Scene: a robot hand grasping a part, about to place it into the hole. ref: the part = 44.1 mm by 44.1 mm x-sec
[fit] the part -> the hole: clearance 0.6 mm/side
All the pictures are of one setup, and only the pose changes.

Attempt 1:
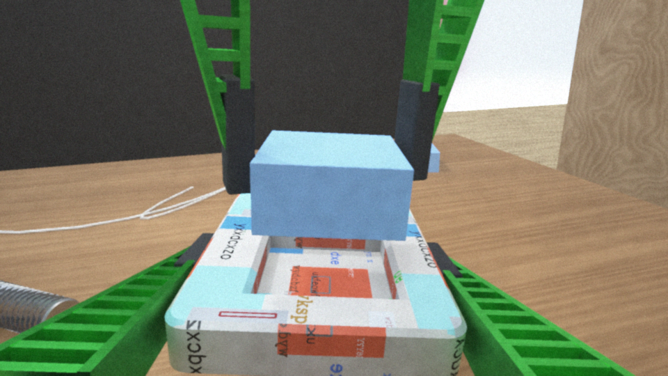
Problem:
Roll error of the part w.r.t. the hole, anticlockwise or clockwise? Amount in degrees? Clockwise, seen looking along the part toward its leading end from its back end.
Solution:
0.0°
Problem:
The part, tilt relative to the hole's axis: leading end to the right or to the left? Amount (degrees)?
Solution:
Right, 0.2°
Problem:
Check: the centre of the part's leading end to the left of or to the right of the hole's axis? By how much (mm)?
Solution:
Right, 0.2 mm
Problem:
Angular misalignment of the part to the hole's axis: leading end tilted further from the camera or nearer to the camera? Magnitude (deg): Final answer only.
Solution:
Nearer, 0.1°
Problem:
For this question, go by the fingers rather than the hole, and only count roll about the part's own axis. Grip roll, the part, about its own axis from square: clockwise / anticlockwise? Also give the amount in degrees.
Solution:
Clockwise, 20.6°
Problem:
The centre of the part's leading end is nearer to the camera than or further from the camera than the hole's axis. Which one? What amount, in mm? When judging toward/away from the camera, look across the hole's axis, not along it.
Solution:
Nearer, 0.4 mm
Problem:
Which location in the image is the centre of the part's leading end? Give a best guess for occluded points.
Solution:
(329,209)

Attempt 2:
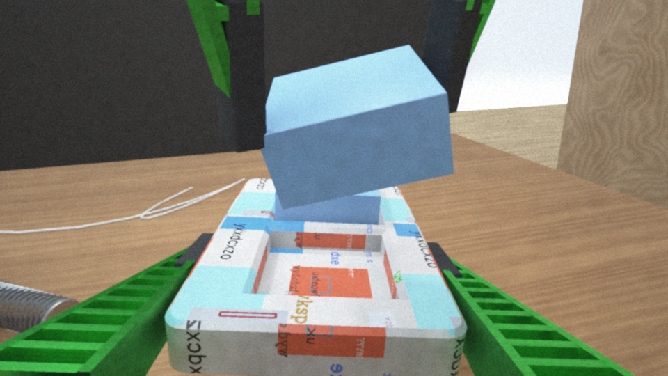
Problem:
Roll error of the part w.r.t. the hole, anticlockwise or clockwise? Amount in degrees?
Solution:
Anticlockwise, 0.1°
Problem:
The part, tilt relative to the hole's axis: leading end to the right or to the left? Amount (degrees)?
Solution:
Right, 15.4°
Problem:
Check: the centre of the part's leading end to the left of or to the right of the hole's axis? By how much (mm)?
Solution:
Right, 8.6 mm
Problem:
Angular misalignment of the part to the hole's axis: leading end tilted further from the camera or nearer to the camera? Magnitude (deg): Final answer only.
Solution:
Further, 14.4°
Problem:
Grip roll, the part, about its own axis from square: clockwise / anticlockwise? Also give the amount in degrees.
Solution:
Clockwise, 30.4°
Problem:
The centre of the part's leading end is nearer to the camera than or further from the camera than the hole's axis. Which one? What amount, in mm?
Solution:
Nearer, 8.7 mm
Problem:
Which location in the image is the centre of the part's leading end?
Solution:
(359,152)

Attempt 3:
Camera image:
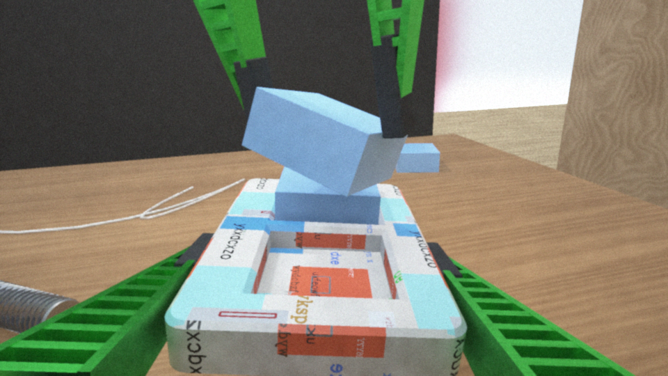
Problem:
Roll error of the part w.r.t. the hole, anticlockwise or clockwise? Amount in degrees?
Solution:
Clockwise, 28.4°
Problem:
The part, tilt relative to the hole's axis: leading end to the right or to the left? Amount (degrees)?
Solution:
Left, 15.0°
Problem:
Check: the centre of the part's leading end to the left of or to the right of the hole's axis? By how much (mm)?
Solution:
Left, 3.2 mm
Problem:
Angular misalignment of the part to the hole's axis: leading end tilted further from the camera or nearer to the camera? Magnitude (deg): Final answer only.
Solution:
0.0°
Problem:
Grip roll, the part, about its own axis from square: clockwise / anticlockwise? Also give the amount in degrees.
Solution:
Anticlockwise, 2.9°
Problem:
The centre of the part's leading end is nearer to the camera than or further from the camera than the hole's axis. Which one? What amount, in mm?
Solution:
Further, 24.2 mm
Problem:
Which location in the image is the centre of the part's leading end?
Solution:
(321,163)

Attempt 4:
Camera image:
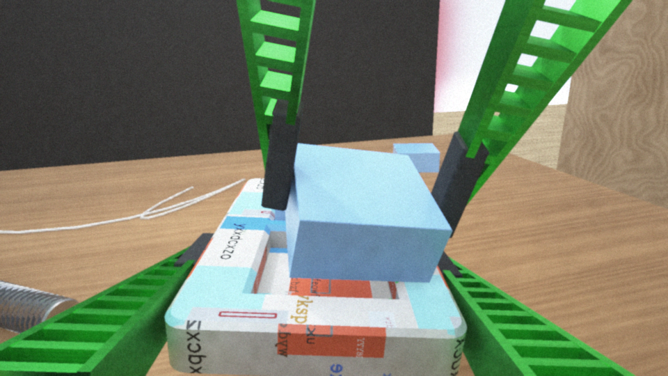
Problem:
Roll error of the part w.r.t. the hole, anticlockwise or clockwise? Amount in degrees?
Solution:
Anticlockwise, 9.0°
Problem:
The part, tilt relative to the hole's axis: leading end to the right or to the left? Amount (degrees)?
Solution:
Left, 8.5°
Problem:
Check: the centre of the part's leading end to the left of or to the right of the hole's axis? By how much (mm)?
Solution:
Right, 7.7 mm
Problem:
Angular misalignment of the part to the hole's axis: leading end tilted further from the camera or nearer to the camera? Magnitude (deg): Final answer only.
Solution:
Further, 12.8°
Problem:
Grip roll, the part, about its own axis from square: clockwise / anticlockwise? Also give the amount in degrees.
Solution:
Anticlockwise, 9.0°
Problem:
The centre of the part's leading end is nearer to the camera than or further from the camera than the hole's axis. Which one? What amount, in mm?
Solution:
Further, 0.7 mm
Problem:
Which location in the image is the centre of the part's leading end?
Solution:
(349,233)

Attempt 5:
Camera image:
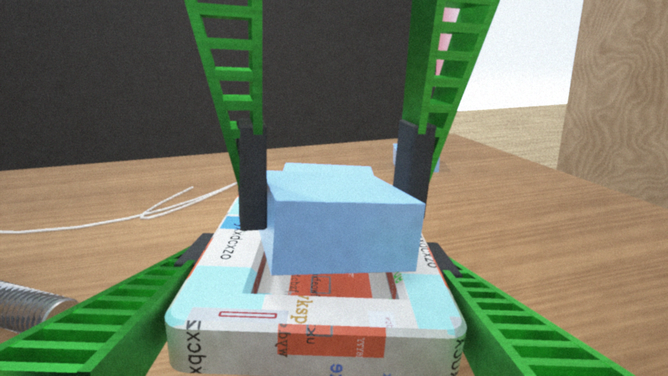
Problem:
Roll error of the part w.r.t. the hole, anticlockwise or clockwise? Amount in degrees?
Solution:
Anticlockwise, 14.3°
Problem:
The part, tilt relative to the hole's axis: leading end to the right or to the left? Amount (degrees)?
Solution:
Left, 2.3°
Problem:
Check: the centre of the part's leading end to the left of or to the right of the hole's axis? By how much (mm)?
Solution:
Right, 0.6 mm
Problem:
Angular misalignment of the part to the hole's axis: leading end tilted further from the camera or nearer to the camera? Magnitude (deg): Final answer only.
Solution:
Nearer, 7.4°
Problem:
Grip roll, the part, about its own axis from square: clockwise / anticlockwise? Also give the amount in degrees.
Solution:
Anticlockwise, 0.2°
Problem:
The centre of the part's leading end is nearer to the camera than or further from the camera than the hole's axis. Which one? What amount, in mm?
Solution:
Nearer, 2.8 mm
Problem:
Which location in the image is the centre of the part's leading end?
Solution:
(328,246)

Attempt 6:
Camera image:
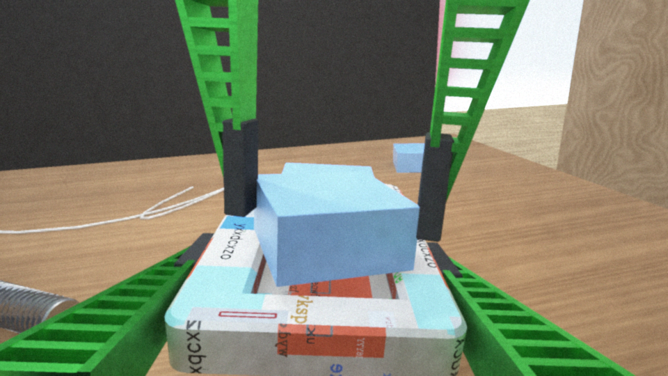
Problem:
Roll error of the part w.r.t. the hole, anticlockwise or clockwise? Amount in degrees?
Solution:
Anticlockwise, 18.2°
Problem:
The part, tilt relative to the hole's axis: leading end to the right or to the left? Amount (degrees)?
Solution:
Left, 0.2°
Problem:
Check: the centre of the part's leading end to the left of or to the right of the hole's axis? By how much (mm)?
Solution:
0.0 mm
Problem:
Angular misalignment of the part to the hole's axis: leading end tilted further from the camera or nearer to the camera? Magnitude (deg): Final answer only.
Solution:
Nearer, 2.9°
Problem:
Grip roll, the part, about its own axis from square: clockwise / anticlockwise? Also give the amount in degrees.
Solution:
Anticlockwise, 30.3°
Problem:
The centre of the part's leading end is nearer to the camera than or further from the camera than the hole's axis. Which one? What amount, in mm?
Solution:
Further, 0.1 mm
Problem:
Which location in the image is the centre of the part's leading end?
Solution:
(326,248)

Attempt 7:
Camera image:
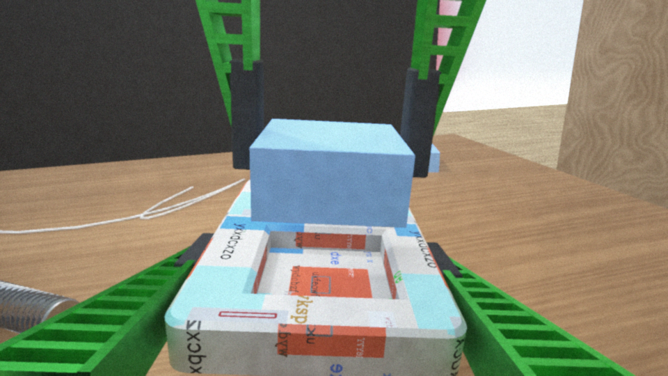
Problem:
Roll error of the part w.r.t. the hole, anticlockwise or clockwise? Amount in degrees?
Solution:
0.0°
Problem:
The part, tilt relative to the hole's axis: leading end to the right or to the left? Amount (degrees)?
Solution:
0.0°
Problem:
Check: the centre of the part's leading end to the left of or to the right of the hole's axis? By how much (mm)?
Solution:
0.0 mm
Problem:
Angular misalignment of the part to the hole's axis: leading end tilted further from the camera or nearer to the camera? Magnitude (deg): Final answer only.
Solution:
0.0°
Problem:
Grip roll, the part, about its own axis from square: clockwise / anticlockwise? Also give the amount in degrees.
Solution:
0.0°
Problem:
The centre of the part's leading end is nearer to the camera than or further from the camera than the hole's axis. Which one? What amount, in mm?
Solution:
0.0 mm
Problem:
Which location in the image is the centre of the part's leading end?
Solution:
(329,197)

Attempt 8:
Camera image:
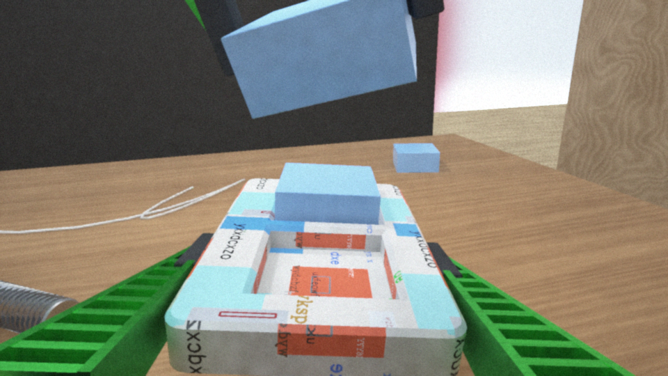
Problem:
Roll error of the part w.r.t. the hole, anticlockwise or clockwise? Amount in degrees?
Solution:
Clockwise, 11.5°
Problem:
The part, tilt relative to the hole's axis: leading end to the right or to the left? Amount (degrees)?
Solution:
Right, 18.7°
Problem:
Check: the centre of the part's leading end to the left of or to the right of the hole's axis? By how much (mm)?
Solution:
Right, 2.2 mm
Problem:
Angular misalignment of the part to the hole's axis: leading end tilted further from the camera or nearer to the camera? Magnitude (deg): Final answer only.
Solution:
Further, 9.8°
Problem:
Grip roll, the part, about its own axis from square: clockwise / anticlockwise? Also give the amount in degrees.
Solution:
Clockwise, 10.0°
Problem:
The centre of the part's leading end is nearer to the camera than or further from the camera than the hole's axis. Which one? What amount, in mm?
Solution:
Nearer, 1.0 mm
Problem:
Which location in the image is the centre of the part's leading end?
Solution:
(342,76)
